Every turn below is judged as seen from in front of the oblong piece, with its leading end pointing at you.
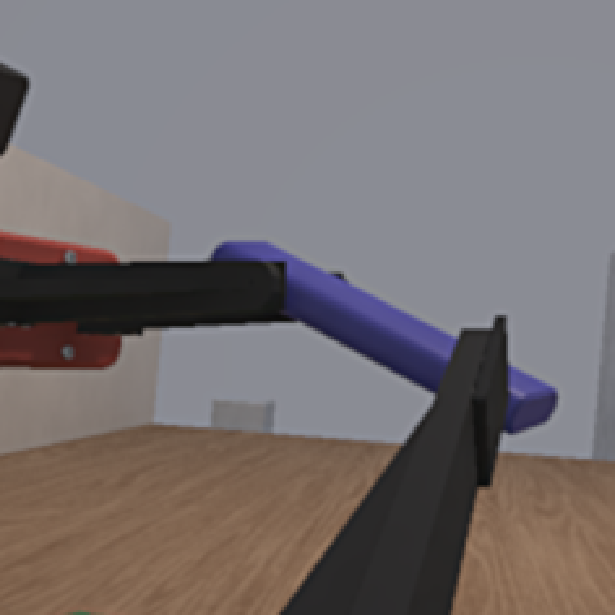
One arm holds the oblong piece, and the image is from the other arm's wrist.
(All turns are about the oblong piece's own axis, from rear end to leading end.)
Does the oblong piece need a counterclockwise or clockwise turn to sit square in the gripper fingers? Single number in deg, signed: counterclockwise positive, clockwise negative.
-9.1
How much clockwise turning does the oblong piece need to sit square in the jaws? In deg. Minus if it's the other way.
+9.1
